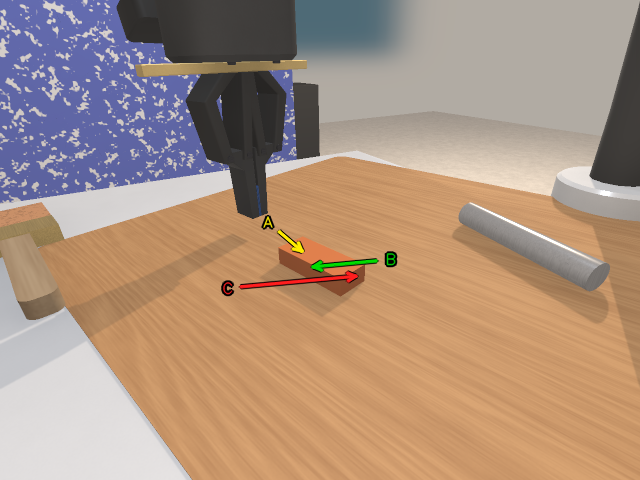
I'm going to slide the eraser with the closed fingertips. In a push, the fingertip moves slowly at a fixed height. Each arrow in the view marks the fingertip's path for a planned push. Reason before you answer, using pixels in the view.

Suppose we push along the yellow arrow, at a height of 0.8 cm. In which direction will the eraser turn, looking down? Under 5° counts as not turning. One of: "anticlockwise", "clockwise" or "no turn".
Center of mass: (319, 263)
Path: (279, 231) to (301, 251)
Looking along the push, its line passes 0.3 cm right of the center of mass.
That leaves almost no lever to turn it.
Answer: no turn
